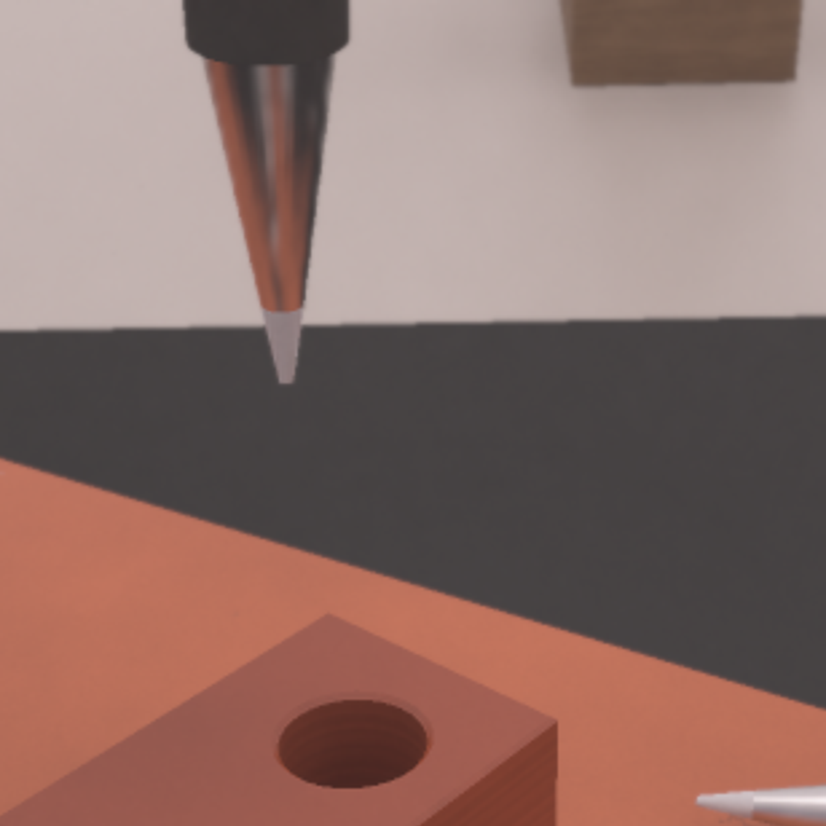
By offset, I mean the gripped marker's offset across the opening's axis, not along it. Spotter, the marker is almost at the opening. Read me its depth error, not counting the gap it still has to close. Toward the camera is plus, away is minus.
-2.1 mm
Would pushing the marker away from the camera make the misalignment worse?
Yes
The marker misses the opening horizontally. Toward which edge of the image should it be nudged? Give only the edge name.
right
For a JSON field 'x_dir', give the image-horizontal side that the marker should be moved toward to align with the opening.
right
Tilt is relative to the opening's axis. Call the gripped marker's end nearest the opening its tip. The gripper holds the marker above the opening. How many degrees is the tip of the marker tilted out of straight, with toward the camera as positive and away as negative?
-2°
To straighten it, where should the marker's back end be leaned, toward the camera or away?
It should be leaned away from the camera.
